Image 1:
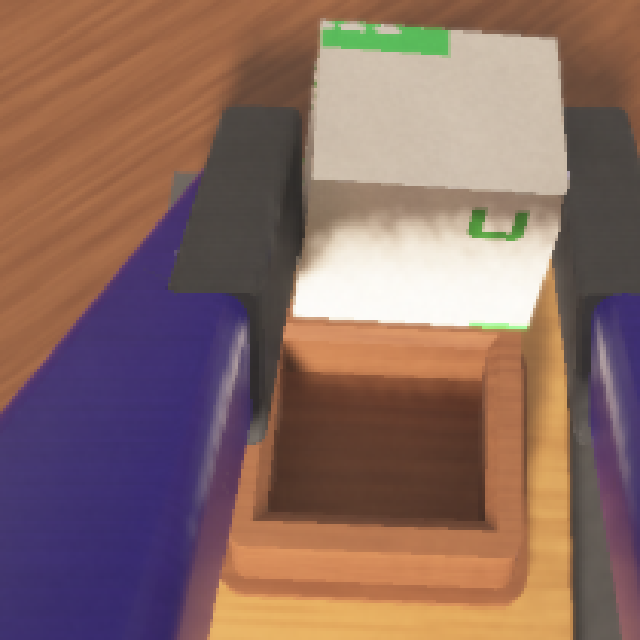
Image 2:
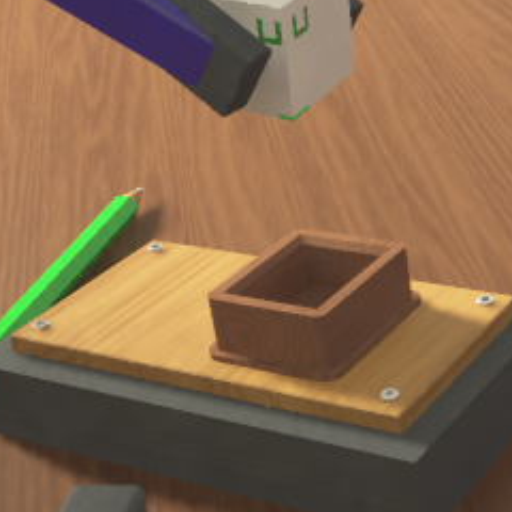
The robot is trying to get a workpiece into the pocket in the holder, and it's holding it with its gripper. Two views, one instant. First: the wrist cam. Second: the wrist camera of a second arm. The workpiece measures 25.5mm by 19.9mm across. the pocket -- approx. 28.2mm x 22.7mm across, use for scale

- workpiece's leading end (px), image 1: [411, 242]
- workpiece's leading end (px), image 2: [285, 87]
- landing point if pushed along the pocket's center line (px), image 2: [316, 276]
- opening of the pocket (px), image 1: [381, 423]

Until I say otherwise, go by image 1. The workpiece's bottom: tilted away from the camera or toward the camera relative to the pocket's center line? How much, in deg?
toward, 6.9°
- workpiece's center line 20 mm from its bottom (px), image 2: [276, 2]
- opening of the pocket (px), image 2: [308, 269]
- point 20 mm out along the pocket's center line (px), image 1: [384, 364]
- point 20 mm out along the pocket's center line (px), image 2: [295, 190]
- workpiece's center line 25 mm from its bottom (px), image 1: [440, 107]

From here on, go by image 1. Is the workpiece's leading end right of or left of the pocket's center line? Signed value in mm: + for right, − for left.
2

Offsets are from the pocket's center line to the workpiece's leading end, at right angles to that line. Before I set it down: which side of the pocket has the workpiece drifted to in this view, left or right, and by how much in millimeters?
Right, 2 millimeters
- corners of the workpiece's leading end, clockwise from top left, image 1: [303, 160], [518, 175], [526, 329], [293, 316]

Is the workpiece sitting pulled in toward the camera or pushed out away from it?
Pushed out away from the camera, 4 mm.

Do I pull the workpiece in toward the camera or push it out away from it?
Pull it in toward the camera, 4 mm.
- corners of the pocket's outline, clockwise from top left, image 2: [232, 290], [301, 238], [381, 249], [315, 304]

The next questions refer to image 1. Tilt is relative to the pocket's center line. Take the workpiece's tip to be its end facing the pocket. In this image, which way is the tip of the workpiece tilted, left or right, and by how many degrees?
Left, 4.4 degrees

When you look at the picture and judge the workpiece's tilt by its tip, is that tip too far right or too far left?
The tip is too far left.
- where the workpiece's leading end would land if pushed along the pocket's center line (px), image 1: [399, 395]
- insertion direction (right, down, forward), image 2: [0.11, 0.91, 0.39]

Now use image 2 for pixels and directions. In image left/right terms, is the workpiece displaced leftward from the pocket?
No

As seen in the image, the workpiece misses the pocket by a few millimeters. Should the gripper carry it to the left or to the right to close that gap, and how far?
To the left, 2 mm

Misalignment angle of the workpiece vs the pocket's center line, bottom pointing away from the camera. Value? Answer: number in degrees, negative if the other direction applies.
7.8

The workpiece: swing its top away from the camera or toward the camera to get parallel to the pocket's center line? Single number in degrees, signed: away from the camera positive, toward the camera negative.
7.8
